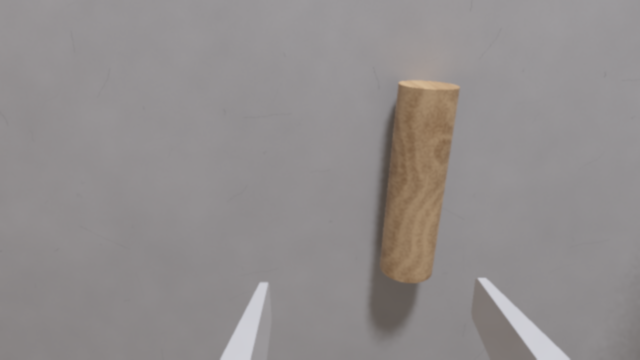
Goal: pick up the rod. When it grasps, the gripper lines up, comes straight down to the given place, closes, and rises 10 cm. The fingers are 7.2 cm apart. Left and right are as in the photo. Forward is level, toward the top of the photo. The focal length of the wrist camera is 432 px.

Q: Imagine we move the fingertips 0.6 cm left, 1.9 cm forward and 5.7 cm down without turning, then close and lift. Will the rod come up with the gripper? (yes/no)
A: no

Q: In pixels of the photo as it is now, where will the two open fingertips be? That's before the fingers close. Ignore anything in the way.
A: [268, 191] and [424, 187]
